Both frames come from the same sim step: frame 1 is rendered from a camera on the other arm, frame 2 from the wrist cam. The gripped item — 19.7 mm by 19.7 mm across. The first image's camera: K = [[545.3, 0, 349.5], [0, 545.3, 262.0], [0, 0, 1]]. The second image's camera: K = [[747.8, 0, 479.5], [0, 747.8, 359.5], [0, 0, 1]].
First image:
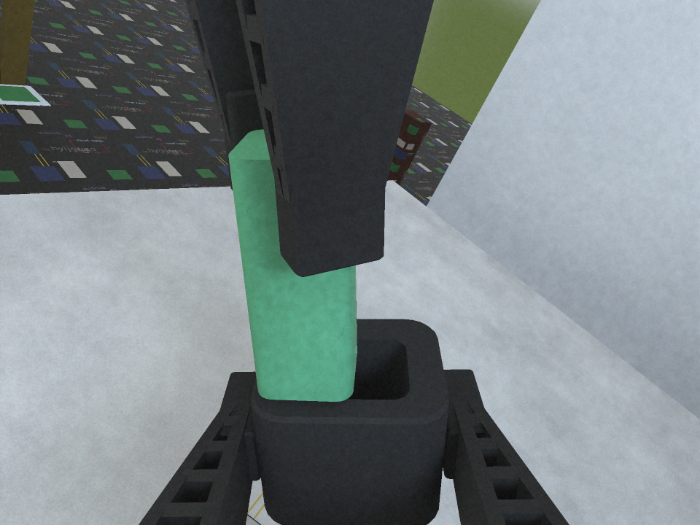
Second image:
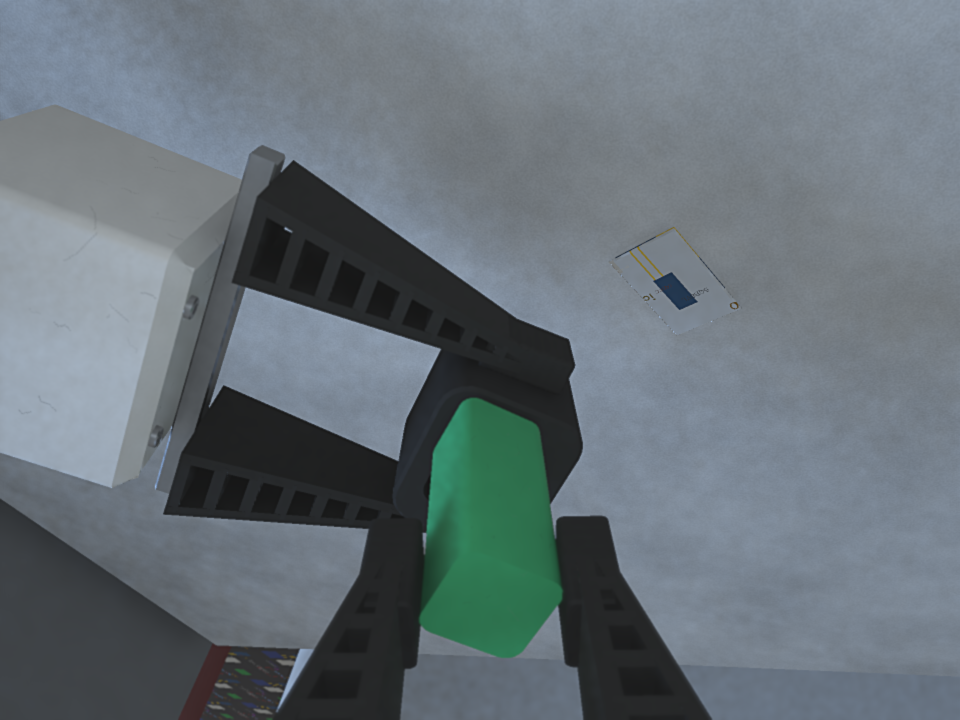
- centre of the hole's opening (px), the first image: (361, 367)
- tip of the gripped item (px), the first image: (309, 369)
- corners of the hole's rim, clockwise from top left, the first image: (318, 338), (405, 339), (411, 399), (310, 398)
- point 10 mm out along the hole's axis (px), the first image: (361, 329)
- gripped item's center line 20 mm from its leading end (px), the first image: (304, 289)
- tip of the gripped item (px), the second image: (486, 443)
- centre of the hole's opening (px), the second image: (475, 480)
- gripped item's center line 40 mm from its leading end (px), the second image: (489, 567)
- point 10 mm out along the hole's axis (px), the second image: (474, 507)
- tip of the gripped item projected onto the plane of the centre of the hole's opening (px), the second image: (486, 441)
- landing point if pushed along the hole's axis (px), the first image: (310, 373)
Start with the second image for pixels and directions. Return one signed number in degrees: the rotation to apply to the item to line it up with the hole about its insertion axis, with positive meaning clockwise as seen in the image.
-2.2
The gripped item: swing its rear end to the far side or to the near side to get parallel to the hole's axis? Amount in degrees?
far side, 0.1°
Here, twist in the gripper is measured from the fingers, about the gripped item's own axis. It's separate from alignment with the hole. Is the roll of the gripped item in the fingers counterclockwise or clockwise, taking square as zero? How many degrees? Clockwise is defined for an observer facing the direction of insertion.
clockwise, 28.5°
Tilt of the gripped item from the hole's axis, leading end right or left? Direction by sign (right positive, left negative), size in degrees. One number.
-0.7
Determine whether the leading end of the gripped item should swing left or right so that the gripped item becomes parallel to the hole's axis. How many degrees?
right, 0.7°
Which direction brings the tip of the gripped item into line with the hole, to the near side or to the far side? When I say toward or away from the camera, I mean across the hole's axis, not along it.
far side
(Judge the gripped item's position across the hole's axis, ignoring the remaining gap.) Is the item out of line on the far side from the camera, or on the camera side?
On the camera side, 11.1 mm.
